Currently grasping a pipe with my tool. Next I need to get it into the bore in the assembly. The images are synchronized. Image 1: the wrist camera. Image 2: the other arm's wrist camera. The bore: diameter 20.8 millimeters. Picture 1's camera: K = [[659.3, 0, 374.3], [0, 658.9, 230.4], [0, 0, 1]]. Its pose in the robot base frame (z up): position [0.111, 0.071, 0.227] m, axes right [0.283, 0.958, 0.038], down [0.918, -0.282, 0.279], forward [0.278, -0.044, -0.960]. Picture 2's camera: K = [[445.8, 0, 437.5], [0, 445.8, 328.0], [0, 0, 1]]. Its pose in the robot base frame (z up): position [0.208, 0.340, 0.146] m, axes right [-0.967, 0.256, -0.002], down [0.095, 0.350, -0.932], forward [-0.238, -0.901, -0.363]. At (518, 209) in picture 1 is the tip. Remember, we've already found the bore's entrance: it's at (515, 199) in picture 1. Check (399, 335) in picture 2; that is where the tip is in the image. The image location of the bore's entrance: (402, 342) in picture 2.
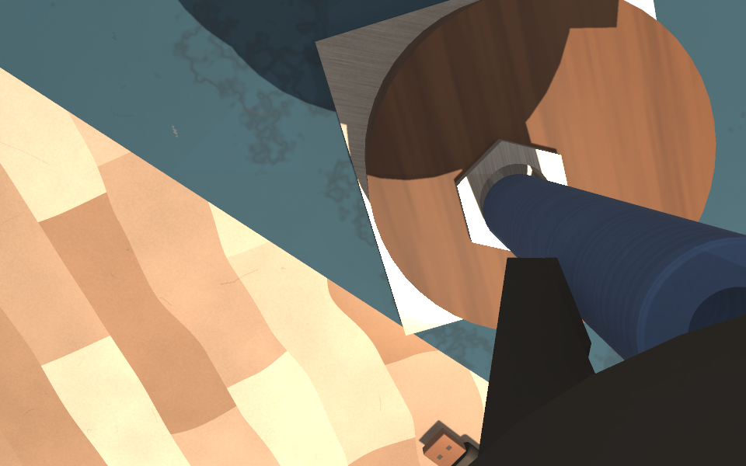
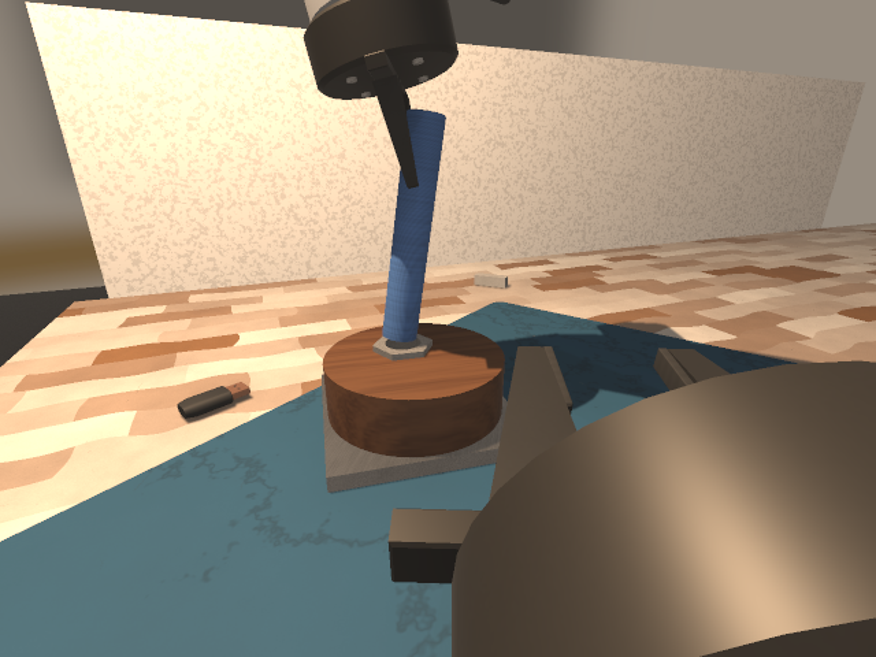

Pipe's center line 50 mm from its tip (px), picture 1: (564, 235)
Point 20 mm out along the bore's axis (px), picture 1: (534, 217)
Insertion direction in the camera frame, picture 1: [-0.04, -0.28, 0.96]
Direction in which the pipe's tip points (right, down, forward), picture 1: [0.03, -0.14, 0.99]
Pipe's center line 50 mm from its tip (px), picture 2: (409, 249)
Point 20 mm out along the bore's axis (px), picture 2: (401, 310)
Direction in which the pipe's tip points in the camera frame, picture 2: [-0.14, 0.94, 0.30]
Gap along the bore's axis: 4.2 mm
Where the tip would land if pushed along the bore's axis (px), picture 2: (399, 342)
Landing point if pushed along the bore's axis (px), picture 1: (515, 205)
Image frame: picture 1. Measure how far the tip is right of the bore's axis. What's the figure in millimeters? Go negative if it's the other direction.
-0.1
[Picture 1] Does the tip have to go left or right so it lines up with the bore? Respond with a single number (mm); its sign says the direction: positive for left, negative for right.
-0.1
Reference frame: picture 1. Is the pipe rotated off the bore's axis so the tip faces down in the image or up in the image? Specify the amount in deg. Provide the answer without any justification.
Down, 8°
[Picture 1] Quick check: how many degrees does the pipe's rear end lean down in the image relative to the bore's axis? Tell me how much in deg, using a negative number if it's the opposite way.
-8
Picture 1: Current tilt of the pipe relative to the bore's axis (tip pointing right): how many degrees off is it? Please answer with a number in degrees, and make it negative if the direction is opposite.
4
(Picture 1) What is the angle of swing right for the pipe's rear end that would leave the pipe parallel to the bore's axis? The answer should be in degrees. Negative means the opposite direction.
4
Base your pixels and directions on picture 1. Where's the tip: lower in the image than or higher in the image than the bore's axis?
Lower
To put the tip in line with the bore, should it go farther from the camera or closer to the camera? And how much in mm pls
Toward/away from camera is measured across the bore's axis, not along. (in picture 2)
Closer, 0.3 mm
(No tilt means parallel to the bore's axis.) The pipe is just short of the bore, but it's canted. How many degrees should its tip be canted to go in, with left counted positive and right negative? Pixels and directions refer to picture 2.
-8°
